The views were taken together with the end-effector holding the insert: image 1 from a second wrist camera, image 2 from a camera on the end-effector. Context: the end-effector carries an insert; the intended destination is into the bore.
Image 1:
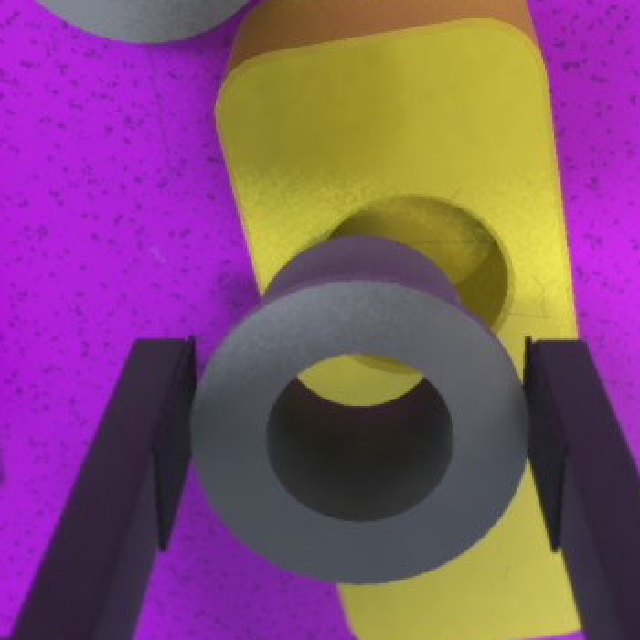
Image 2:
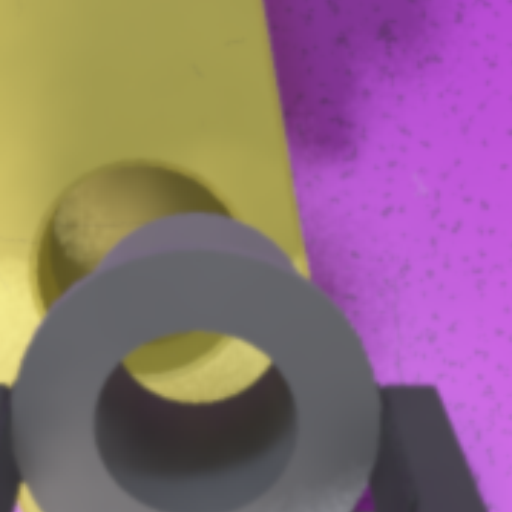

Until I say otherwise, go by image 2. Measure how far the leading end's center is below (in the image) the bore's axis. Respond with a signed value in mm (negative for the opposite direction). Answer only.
3.2
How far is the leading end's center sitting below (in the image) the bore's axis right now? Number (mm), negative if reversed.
3.2
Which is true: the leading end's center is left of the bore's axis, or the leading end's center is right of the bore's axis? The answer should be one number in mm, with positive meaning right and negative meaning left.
6.3
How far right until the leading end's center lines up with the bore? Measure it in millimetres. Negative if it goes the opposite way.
-6.3
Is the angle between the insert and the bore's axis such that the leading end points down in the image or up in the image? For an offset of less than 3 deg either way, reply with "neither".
up
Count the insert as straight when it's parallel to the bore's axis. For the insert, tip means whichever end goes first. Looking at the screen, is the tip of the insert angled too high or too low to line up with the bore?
Too high
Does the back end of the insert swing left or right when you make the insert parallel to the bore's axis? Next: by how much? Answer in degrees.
right, 1 deg
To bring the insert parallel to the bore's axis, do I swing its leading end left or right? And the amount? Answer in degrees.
left, 1 deg
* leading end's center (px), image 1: (360, 335)
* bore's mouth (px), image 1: (410, 287)
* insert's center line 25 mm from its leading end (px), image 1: (360, 429)
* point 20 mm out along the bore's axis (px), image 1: (412, 371)
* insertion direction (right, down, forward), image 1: [0.01, -0.52, 0.85]
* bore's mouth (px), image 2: (142, 273)
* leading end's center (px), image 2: (196, 323)
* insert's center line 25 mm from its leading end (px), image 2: (196, 416)
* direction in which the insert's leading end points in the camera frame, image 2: [-0.02, -0.37, 0.93]
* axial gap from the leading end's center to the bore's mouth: 16.8 mm
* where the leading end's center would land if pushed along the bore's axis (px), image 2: (193, 298)
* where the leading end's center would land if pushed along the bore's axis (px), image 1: (363, 266)
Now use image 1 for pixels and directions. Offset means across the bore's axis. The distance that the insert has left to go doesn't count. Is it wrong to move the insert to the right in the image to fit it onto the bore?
No
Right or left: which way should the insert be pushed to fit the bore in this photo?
It should be pushed to the right.
